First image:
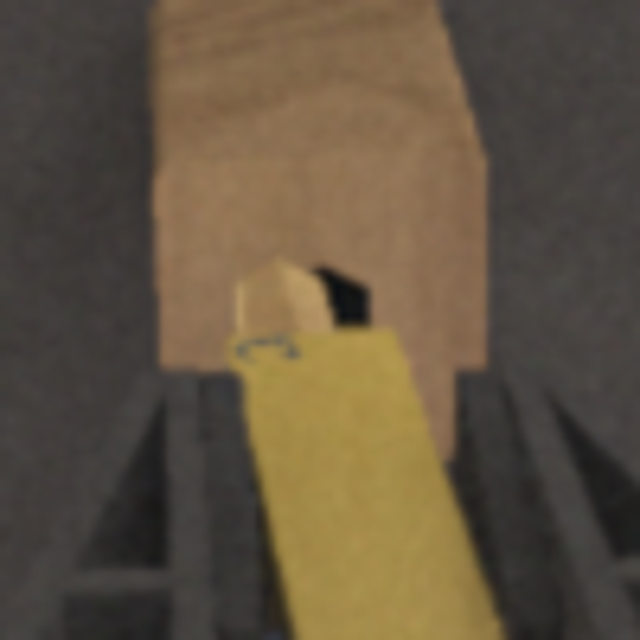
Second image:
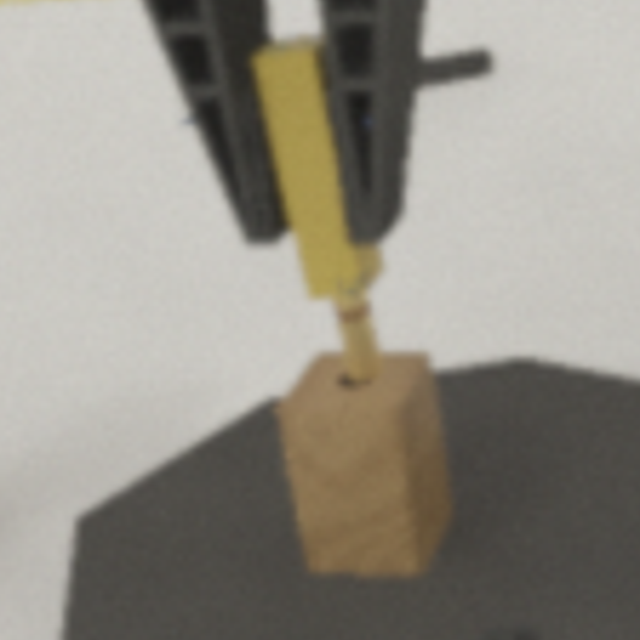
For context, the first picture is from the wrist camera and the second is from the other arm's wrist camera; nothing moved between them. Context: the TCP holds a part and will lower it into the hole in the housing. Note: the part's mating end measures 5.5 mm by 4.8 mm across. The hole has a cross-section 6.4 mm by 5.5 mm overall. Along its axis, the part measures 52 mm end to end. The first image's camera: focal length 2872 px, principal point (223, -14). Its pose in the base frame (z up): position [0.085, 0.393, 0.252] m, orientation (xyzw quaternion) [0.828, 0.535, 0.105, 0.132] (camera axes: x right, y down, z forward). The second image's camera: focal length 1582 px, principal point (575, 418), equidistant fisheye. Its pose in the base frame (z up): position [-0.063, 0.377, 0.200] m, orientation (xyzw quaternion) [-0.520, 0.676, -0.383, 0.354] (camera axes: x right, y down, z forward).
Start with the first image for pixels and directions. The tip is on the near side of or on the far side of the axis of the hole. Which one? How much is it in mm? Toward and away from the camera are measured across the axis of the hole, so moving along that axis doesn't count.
Near side, 2.2 mm
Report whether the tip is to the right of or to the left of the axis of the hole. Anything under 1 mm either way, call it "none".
Left
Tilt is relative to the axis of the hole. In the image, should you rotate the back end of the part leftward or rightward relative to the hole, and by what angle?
Leftward, 4°
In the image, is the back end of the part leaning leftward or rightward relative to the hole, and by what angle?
Rightward, 4°
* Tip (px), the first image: (278, 300)
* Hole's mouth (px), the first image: (323, 313)
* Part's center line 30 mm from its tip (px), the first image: (350, 563)
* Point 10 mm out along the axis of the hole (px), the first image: (335, 392)
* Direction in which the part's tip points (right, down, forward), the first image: [-0.10, -0.32, 0.94]
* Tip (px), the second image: (367, 374)
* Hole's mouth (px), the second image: (355, 379)
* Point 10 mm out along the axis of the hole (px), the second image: (346, 320)
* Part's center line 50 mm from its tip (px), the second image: (298, 56)
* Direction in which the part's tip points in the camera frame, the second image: [0.15, 0.88, 0.45]
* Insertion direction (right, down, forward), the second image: [0.08, 0.89, 0.46]
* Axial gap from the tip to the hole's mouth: 1.9 mm
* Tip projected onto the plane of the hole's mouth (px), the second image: (369, 385)
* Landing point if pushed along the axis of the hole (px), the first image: (276, 286)
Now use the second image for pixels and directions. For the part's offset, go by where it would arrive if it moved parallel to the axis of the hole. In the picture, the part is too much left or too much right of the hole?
Too much right
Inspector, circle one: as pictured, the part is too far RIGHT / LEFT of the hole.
Right
